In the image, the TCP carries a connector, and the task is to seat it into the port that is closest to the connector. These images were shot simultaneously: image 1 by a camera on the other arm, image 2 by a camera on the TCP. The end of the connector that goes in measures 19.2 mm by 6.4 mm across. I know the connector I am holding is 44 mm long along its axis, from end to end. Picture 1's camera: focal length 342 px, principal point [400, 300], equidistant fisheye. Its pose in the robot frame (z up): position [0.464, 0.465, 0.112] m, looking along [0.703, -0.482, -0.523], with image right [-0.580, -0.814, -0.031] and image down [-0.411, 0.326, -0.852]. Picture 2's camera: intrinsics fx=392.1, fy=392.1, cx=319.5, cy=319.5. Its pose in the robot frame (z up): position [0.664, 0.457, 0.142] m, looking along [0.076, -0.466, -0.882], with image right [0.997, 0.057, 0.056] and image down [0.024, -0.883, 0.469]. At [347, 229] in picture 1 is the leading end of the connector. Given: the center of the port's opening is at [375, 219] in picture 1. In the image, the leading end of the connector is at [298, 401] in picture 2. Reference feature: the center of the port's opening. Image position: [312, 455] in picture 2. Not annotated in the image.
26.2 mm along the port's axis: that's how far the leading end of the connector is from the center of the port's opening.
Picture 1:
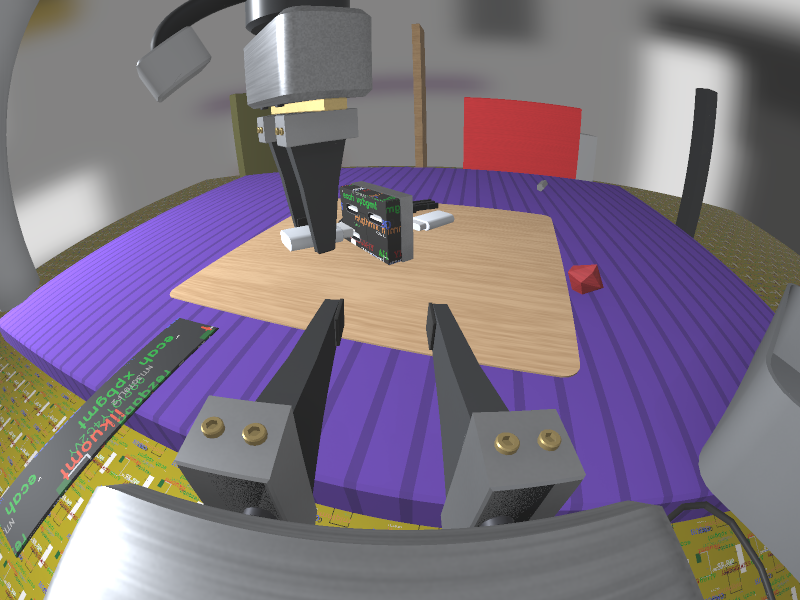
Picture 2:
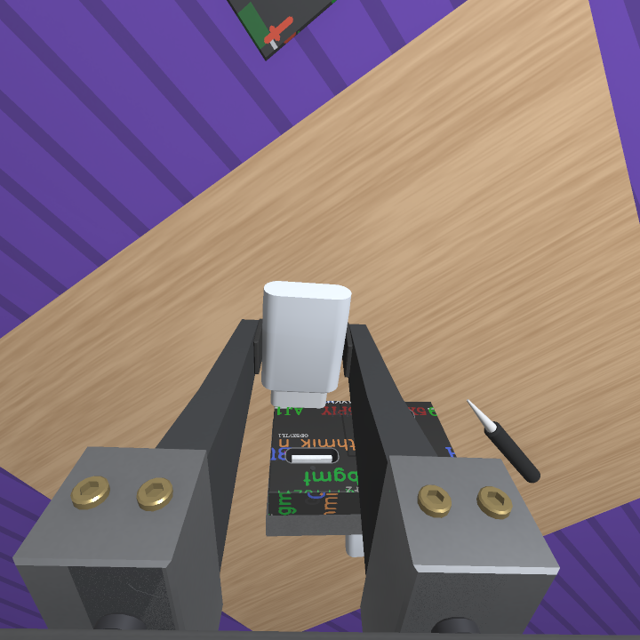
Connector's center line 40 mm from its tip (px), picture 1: [292, 239]
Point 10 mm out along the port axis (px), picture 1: [363, 222]
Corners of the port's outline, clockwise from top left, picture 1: [367, 211], [382, 217], [382, 226], [368, 220]
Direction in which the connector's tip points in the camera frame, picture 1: [0.83, -0.24, 0.50]
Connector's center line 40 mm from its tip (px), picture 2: [306, 303]
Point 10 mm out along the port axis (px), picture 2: [313, 436]
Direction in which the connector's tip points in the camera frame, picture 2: [-0.09, 0.84, 0.54]
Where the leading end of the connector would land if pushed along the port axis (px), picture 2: [296, 455]
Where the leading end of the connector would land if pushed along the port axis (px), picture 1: [379, 221]
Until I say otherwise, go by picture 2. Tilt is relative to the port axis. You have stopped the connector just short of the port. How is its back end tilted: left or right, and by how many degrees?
Right, 2°
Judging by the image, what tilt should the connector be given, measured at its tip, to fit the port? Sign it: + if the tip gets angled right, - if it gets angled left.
2°
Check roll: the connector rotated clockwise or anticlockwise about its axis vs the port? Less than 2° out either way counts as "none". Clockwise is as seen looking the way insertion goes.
none
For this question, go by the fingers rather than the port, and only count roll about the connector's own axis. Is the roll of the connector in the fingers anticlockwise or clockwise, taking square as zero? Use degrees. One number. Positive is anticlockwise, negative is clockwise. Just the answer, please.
2
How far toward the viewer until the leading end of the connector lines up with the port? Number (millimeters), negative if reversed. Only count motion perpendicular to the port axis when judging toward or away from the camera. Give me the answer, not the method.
0
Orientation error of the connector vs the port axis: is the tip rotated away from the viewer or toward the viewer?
Away
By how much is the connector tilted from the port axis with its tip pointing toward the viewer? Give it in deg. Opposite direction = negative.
-5
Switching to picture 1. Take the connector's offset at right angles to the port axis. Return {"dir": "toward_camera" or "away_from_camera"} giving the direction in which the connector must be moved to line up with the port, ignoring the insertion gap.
{"dir": "away_from_camera"}
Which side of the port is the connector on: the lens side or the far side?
the lens side
